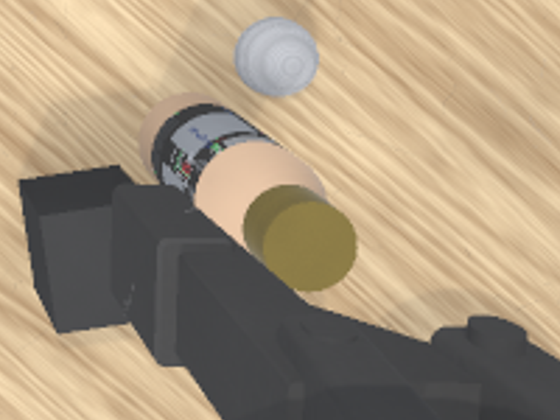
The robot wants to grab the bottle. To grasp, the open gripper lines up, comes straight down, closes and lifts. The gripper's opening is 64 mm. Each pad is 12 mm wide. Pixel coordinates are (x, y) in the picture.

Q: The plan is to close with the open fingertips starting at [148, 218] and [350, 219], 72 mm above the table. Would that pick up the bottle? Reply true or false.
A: true
